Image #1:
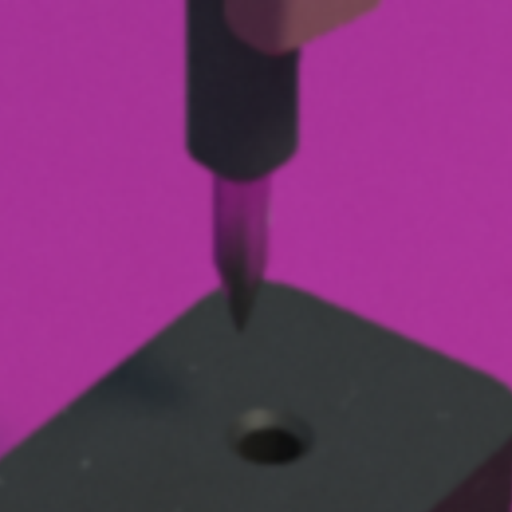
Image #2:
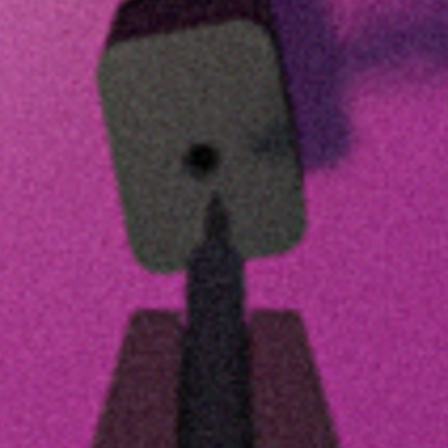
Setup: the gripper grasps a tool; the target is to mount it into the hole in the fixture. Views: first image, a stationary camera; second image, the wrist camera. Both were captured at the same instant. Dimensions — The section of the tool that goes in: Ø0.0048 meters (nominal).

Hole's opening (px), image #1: (270, 436)
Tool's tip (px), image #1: (240, 329)
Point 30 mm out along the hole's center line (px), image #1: (281, 137)
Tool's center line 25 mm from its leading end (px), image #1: (242, 64)
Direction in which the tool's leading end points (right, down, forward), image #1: [0.02, 0.71, 0.70]
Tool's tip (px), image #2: (215, 192)
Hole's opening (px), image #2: (203, 162)
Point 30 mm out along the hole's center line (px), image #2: (192, 286)
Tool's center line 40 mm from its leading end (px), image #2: (215, 400)
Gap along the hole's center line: 10.4 mm
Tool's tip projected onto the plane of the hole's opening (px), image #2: (217, 154)
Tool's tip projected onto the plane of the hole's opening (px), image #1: (237, 428)
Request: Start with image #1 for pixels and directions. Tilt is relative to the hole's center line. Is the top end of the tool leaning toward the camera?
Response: No
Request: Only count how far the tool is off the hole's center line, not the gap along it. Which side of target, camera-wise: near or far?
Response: Far.
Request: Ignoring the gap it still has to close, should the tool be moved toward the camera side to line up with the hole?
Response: Yes
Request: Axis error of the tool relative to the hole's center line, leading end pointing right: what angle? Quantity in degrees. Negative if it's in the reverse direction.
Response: 1
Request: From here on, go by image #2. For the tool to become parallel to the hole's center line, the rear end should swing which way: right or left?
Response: Left
